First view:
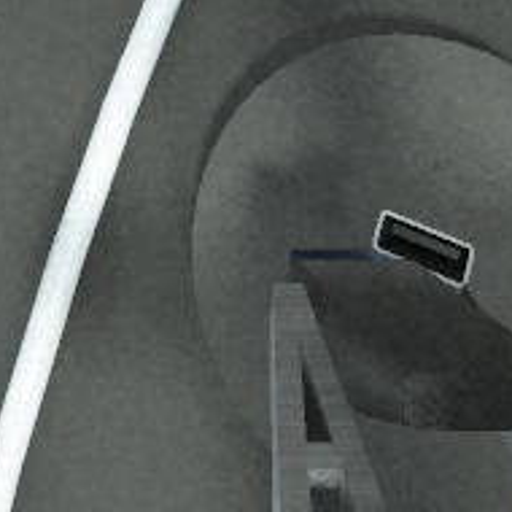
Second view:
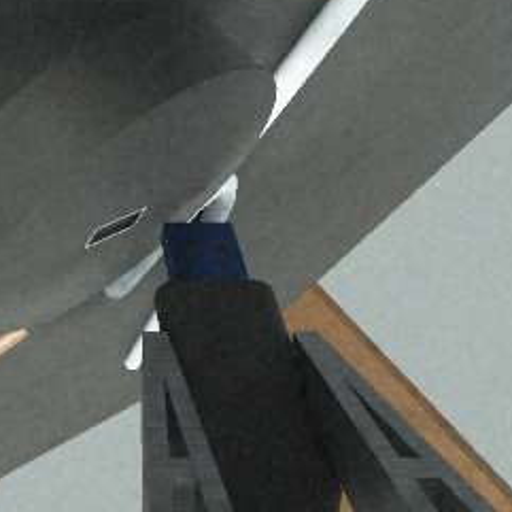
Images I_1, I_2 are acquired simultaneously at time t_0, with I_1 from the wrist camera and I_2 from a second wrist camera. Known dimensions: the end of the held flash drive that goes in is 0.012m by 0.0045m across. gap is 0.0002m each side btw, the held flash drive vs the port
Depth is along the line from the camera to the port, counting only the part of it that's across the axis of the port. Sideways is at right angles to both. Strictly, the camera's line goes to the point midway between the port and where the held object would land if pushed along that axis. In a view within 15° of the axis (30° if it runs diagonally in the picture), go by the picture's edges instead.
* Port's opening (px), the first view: (422, 247)
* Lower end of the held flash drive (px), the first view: (332, 265)
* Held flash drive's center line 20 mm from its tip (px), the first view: (375, 309)
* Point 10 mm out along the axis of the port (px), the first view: (403, 249)
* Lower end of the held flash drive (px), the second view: (195, 229)
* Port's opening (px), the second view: (116, 227)
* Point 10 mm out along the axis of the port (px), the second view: (153, 274)
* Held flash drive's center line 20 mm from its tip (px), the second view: (224, 341)
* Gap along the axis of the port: 8.5 mm
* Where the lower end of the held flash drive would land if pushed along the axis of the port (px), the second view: (162, 192)
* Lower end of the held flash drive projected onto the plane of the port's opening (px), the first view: (351, 262)

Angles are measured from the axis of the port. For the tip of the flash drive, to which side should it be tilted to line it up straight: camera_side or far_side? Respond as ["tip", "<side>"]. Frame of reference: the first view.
["tip", "camera_side"]

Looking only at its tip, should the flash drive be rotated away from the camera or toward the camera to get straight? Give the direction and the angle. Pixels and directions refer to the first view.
Toward the camera, 31.1°

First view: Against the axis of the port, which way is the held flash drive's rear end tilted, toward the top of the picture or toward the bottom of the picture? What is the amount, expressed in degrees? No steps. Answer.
15.2° down

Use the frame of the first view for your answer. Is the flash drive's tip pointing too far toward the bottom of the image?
No

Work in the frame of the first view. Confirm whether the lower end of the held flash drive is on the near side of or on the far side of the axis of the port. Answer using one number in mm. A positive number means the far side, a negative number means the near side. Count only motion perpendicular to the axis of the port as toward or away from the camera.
10.8

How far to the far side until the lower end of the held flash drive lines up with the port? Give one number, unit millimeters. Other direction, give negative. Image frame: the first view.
-10.8

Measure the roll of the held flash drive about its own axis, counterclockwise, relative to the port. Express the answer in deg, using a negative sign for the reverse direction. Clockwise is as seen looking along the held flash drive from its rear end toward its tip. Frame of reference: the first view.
19.4

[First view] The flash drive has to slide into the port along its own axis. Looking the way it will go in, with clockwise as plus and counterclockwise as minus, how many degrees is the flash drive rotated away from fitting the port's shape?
-19.4°
